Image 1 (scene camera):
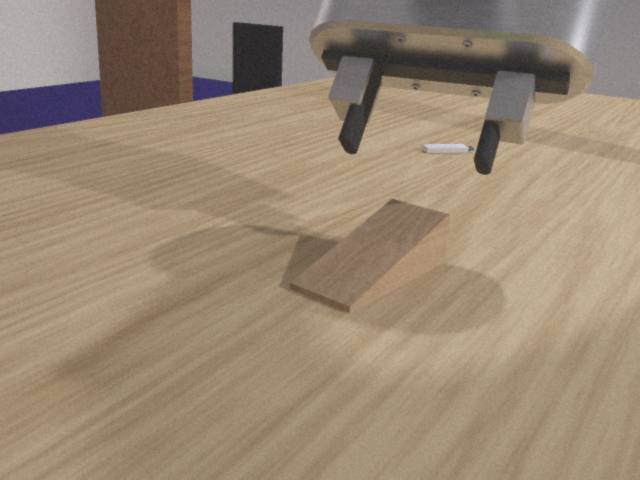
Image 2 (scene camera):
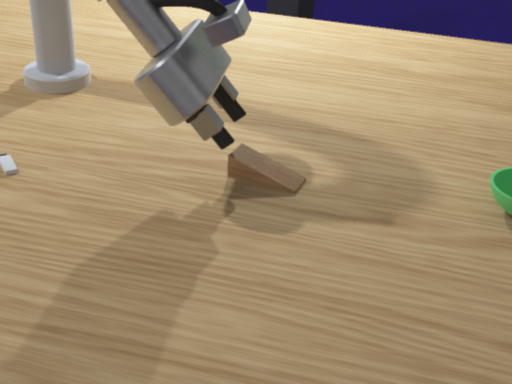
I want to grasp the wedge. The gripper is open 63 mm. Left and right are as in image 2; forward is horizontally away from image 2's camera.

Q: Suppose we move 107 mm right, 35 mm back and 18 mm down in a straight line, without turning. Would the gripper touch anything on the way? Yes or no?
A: No
